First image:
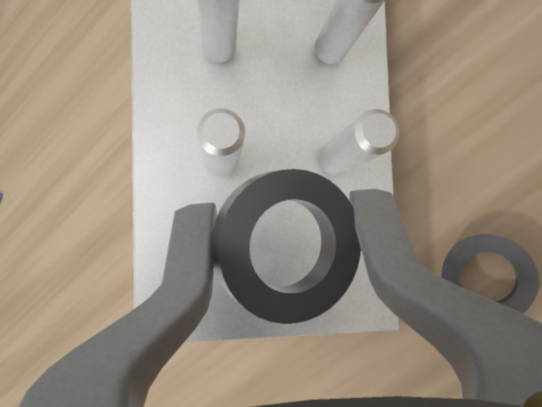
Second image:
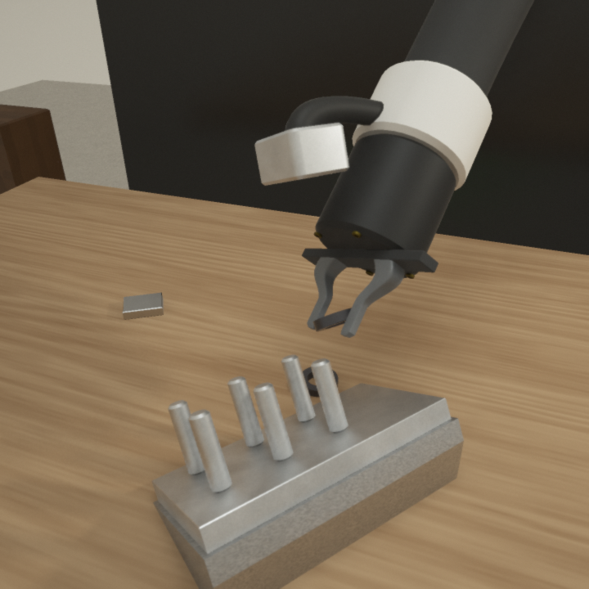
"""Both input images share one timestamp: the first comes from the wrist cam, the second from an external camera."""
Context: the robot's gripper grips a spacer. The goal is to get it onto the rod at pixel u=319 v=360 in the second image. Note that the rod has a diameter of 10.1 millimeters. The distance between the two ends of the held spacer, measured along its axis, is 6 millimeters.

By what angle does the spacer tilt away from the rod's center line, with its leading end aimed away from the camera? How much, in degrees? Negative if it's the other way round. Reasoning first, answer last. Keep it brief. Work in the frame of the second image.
If it were straight, the spacer would be seen about 80° from end-on
It's seen about 93° from end-on
Its back end leans 93 - 80 = 13° farther from the camera, so its leading end points closer to the camera
Final answer: -13

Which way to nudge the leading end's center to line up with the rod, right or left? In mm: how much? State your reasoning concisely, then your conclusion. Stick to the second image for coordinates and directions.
Leading end at (338, 324), rod at (319, 360)
Gap along the axis ≈ 11.8 mm
Pushed straight on, it lands at (344, 344)
Its miss has a component of 28.4 px right
Scale that way ≈ 1.89 px/mm
Offset = 28.4 / 1.89 = 15.0 mm
Final answer: left, 15.0 mm

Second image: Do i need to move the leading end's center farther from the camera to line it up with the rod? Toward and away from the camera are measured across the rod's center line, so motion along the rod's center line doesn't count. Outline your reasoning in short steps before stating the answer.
The second image: leading end at (338, 324), rod at (319, 360)
The first image: leading end at (281, 242), rod at (221, 130)
Let g be the gap along the axis, d the offset away from the second image's camera, and s the offset to the right in the second image
s ≈ 15.0 mm
In the second image it looks 16.1 mm out along the axis: 0.97 g + 0.23 d - 0.01 s = 16.1
In the first image it looks 10.7 mm across the axis (right is positive): 0.88 d - 0.47 s = 10.7
Solving: g = 12.0 mm, d = 20.2 mm
Final answer: no
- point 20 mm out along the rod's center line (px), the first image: (221, 102)
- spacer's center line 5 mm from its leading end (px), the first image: (292, 246)
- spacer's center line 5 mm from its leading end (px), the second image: (335, 315)
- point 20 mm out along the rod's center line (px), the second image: (308, 323)
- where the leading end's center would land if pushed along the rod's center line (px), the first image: (273, 241)
